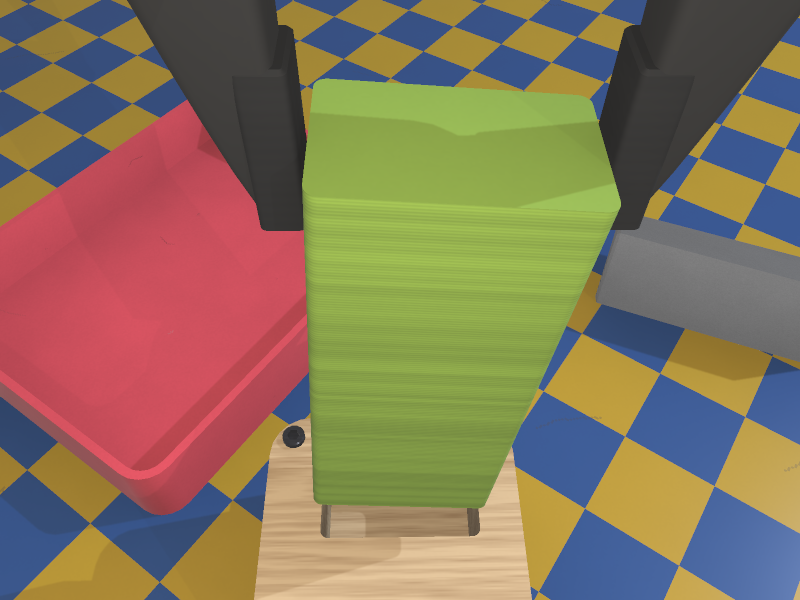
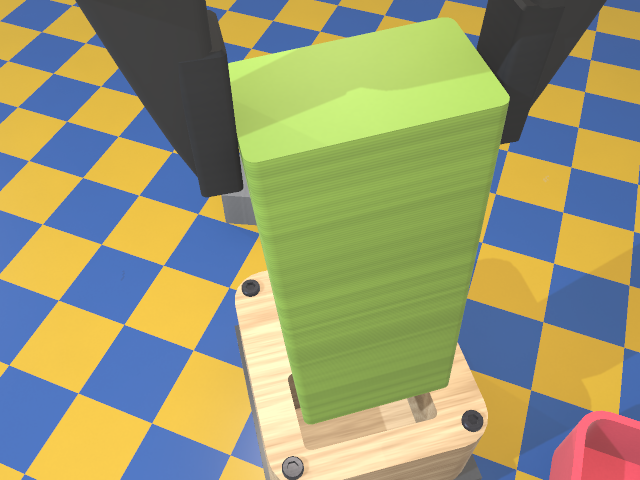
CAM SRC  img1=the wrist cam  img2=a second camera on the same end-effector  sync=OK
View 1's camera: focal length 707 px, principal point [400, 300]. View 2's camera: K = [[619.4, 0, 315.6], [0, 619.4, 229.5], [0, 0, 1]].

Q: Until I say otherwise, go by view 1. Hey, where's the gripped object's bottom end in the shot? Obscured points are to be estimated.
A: [400, 458]

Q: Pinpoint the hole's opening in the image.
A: [399, 491]

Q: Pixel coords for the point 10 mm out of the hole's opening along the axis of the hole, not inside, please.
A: [400, 472]

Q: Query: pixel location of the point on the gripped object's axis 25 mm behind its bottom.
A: [411, 398]

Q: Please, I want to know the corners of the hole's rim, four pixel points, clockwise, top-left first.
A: [324, 450], [473, 448], [480, 536], [319, 538]

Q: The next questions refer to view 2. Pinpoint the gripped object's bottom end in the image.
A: [365, 365]

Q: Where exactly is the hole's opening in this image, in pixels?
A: [361, 395]

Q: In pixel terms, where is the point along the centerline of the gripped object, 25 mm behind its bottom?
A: [364, 312]

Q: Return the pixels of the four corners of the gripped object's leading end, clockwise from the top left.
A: [285, 346], [419, 311], [450, 386], [305, 426]

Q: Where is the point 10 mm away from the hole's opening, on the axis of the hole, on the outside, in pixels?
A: [363, 378]

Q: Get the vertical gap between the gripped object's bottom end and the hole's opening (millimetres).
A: 17

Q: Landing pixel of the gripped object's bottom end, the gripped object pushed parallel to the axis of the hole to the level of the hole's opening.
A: [361, 395]

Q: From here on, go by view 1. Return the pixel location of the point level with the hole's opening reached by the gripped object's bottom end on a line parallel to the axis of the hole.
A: [399, 491]

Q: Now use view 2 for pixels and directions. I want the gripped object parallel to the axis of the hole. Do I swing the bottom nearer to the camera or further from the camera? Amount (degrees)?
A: 1° nearer

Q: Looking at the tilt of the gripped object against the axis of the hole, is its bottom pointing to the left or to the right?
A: Right

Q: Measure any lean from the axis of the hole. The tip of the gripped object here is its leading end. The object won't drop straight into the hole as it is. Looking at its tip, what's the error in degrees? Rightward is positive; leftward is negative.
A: +4°

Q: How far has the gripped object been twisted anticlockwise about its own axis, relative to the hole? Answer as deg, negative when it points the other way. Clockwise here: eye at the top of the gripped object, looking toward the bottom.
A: 0

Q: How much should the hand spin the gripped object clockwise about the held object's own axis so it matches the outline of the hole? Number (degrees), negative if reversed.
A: 0
